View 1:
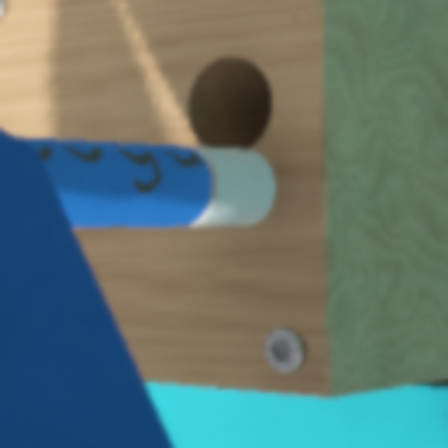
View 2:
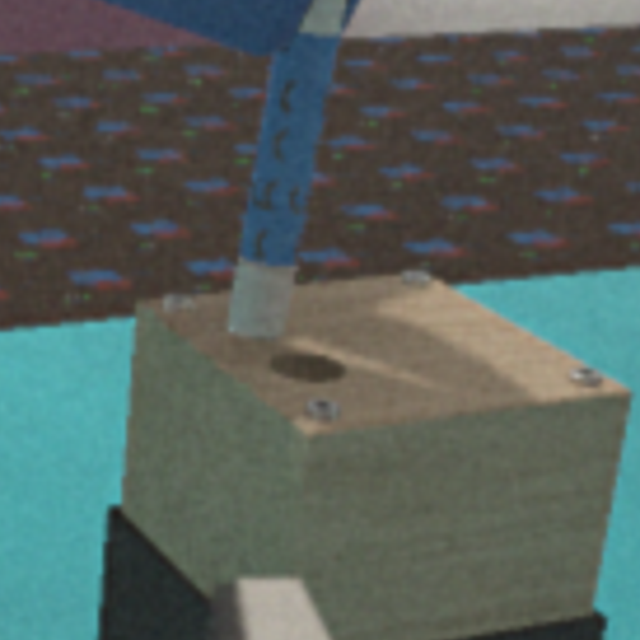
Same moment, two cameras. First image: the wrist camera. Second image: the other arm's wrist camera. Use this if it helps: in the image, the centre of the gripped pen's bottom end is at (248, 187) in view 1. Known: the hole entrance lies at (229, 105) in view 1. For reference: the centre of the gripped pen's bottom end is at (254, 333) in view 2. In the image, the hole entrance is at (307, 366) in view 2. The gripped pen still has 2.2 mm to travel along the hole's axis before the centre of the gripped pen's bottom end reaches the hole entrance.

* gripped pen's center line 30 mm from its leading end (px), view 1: (83, 183)
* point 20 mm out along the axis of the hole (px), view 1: (139, 90)
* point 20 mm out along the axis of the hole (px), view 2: (320, 252)
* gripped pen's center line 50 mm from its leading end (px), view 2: (307, 39)
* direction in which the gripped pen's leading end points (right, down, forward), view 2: [-0.12, 0.94, 0.31]
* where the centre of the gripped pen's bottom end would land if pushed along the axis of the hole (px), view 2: (253, 345)
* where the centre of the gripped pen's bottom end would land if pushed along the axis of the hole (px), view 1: (257, 188)
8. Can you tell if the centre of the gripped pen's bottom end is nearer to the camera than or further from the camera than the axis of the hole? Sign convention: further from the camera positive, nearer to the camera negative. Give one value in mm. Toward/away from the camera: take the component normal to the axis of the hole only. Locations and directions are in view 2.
7
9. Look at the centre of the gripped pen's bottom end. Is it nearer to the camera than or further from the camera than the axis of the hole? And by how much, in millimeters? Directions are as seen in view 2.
further, 7 mm
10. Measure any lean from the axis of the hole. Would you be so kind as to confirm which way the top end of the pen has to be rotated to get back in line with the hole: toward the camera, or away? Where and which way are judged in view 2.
Toward
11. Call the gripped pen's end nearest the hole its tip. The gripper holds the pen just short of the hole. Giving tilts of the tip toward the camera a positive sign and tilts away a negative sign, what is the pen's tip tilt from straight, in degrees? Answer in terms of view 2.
+4°
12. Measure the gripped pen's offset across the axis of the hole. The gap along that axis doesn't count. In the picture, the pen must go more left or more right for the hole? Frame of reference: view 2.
More right
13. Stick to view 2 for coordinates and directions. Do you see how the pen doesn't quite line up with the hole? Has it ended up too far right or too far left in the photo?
It's ended up too far left.
